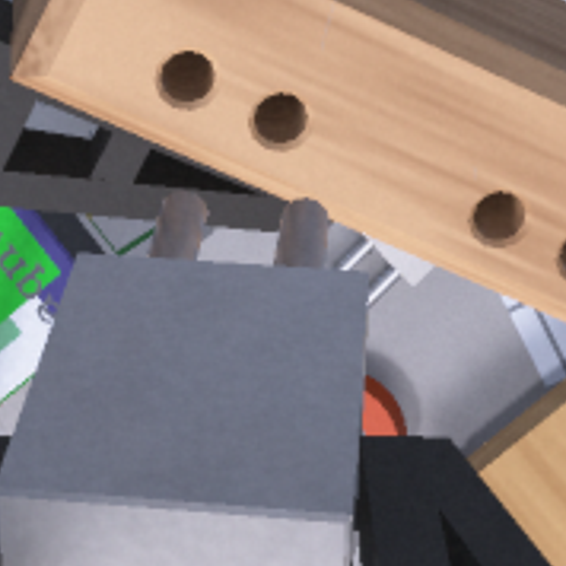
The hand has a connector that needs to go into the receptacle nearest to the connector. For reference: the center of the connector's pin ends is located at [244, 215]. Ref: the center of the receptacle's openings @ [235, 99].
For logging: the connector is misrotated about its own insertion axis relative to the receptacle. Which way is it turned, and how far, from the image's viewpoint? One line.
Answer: counterclockwise 26.3 degrees
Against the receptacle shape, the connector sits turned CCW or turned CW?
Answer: CCW
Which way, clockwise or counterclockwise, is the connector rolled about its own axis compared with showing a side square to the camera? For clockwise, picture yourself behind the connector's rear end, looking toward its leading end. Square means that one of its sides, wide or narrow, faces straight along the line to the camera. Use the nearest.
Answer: Counterclockwise
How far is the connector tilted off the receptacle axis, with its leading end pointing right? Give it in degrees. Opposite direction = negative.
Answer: 12.0
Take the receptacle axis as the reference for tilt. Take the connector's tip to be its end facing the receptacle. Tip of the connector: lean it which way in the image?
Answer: Left
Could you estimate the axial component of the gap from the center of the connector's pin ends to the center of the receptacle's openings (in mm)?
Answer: 20.7 mm
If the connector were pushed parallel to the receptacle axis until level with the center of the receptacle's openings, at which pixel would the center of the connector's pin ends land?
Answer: [216, 103]
